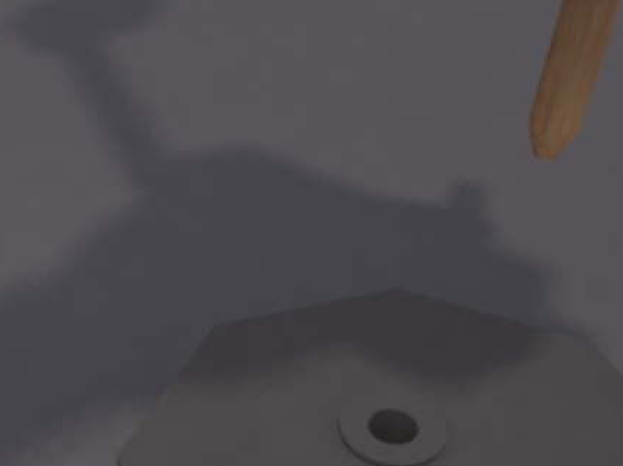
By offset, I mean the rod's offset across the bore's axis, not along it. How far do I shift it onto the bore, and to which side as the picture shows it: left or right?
15.4 mm to the left
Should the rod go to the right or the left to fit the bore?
It should go to the left.
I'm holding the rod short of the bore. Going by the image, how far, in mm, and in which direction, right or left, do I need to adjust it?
15.4 mm, left
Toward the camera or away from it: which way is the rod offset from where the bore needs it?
Away
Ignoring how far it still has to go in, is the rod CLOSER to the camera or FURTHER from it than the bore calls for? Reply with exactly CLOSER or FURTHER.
FURTHER
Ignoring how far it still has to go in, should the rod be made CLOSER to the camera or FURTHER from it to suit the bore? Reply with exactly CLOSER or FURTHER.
CLOSER
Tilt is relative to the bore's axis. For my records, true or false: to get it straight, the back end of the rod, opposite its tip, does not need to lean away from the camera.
True
